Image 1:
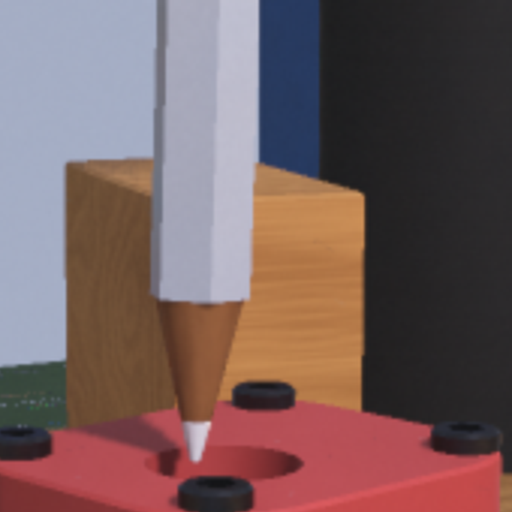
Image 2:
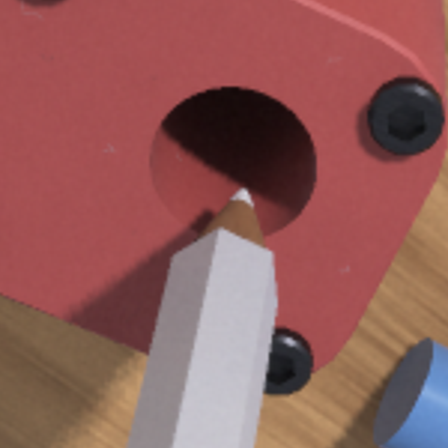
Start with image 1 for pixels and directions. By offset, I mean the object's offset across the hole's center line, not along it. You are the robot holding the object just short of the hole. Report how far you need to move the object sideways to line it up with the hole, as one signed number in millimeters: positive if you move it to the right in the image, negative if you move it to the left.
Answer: +2.7 mm
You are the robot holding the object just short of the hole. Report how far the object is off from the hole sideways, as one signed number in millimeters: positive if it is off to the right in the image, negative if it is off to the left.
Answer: -2.7 mm
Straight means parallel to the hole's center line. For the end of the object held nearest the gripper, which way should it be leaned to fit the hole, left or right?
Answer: left
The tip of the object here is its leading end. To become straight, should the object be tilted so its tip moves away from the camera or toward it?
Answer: It should be tilted so its tip moves away from the camera.
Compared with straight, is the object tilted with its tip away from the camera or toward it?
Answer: It's tilted with its tip toward the camera.
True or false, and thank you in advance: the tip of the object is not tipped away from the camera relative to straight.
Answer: True
